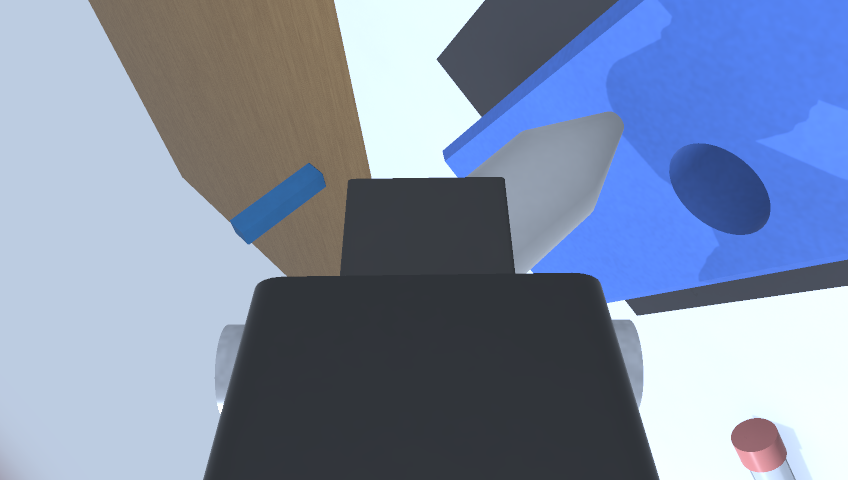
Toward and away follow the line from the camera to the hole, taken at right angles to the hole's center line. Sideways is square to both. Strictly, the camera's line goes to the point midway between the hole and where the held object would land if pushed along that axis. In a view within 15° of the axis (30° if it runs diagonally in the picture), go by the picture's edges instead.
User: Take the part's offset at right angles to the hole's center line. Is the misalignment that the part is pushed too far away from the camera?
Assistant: Yes
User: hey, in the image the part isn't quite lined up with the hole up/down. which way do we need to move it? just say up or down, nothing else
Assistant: down
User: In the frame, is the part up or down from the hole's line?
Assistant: It's up from the line in the frame.
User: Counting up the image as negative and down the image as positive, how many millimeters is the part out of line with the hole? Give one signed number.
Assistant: -12.0 mm
